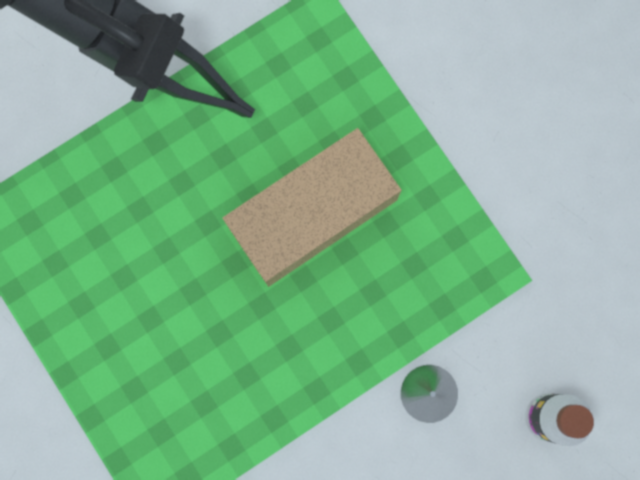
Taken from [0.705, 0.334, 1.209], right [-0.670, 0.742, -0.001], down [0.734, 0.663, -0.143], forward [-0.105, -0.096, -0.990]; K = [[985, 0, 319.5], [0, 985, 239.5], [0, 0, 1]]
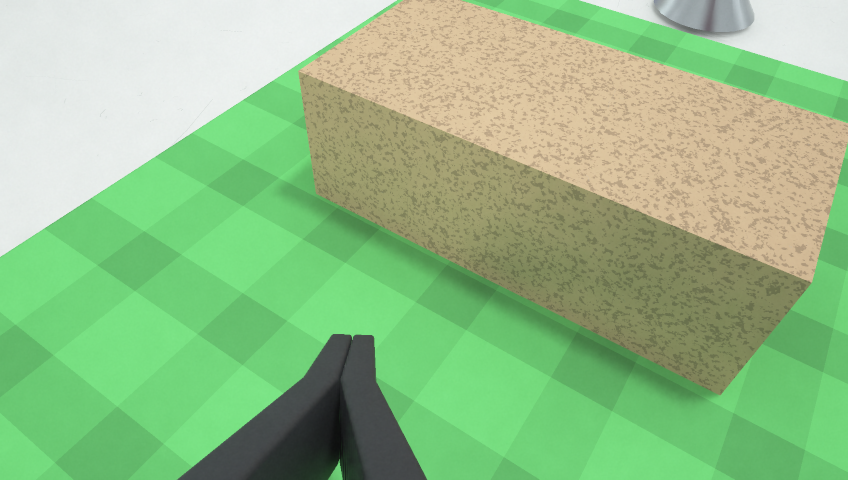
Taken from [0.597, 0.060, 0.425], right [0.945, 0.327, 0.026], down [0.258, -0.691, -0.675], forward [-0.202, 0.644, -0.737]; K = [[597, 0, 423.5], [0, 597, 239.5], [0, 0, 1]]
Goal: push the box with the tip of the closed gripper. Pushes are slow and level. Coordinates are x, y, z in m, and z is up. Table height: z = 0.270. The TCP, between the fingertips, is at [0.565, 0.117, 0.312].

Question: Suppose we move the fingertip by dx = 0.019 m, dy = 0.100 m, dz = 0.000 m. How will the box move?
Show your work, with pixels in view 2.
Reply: The push goes from [352, 374] to [536, 126].
In view 2, it goes mostly up.
The center of mass is at [550, 163]. Projected to the push's height, it's at [559, 125].
The push's line passes left of the center of mass.
Pushing up, left of the center of mass, turns it clockwise.
Answer: It slides, and turns clockwise by about 10° (seen from above).

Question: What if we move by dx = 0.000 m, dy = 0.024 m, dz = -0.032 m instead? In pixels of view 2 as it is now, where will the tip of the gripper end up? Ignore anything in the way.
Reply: [394, 359]

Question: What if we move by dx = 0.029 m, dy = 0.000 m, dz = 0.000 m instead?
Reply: [483, 417]

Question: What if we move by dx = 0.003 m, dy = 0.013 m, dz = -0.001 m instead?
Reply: [388, 333]

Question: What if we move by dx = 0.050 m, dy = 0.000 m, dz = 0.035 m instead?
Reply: [639, 357]

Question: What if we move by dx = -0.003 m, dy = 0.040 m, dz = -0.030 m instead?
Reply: [402, 310]

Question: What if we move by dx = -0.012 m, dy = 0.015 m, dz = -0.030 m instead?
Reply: [341, 371]

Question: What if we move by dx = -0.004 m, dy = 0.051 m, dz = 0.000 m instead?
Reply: [415, 210]
